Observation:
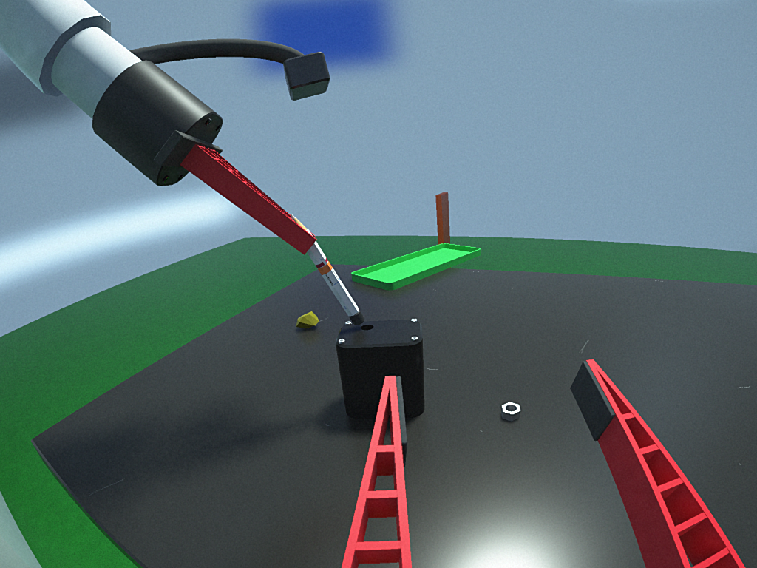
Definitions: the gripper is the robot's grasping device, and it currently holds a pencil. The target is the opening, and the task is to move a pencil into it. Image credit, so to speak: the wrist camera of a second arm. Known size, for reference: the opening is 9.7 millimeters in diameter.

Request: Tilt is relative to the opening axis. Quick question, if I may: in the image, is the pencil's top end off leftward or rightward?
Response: It is off 24.4° leftward.
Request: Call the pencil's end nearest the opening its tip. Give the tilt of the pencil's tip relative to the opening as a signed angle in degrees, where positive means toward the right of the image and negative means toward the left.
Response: +24.4°
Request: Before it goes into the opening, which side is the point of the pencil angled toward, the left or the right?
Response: It's angled toward the right.
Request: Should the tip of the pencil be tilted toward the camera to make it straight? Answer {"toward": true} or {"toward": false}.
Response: {"toward": true}
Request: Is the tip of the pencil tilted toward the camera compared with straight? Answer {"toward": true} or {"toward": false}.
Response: {"toward": false}
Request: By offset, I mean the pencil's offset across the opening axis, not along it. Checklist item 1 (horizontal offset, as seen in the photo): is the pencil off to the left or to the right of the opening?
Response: Left
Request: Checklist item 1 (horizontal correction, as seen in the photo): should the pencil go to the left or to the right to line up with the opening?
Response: Right
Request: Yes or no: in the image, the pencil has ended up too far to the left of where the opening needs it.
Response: Yes
